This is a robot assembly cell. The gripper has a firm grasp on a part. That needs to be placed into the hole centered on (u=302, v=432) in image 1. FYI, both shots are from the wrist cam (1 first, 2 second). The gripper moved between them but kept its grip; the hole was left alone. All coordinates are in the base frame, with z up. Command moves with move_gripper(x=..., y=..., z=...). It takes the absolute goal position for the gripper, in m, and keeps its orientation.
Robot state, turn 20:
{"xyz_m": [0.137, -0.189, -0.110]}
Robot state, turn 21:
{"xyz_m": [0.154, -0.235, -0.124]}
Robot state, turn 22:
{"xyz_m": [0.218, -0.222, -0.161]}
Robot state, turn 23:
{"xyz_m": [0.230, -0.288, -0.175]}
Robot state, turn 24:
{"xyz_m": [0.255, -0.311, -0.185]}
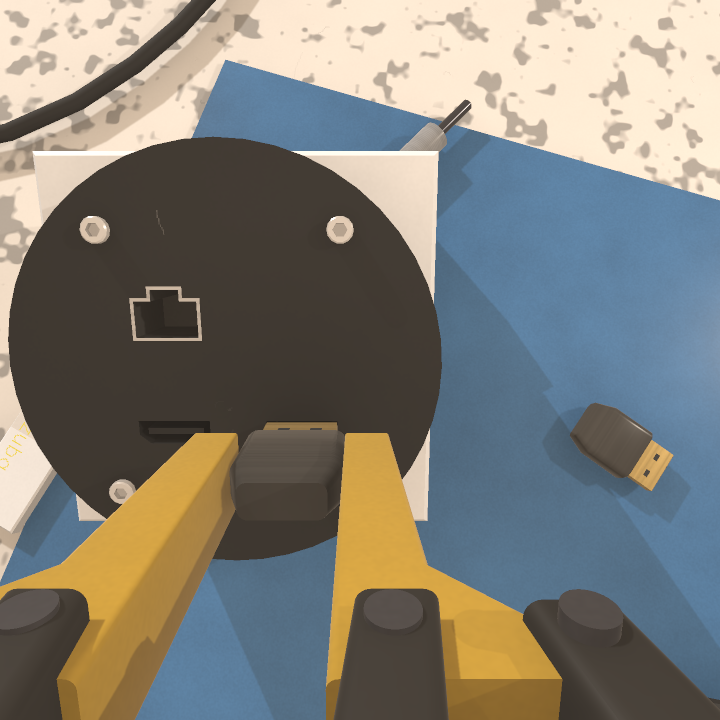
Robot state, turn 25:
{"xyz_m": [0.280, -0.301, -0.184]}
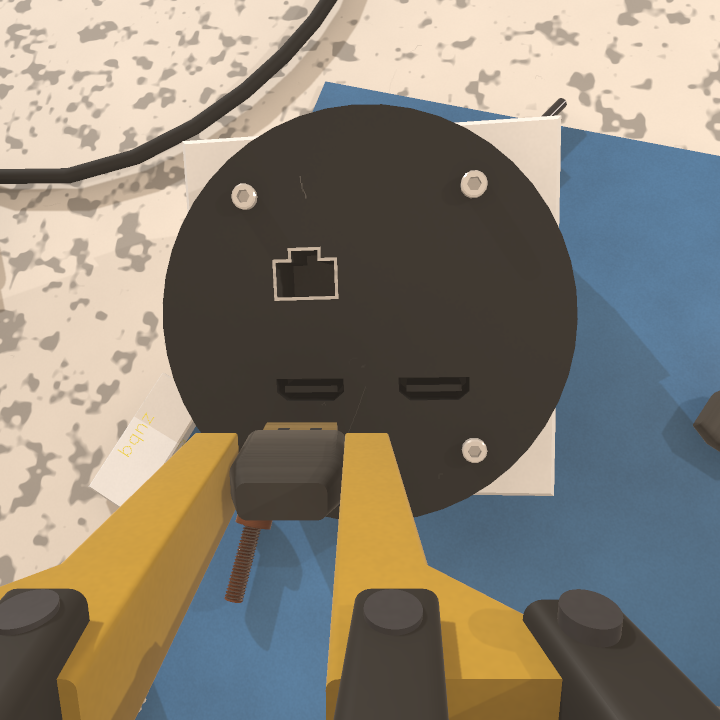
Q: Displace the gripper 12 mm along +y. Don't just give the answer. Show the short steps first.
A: Now at [0.280, -0.301, -0.184]
Move by [0.000, 0.012, 0.000]
x: 0.280 + 0.000 = 0.280
y: -0.301 + 0.012 = -0.289
z: -0.184 + 0.000 = -0.184
Final answer: move_gripper(x=0.280, y=-0.289, z=-0.184)

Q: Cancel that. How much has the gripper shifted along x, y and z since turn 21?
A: [0.126, -0.066, -0.060]
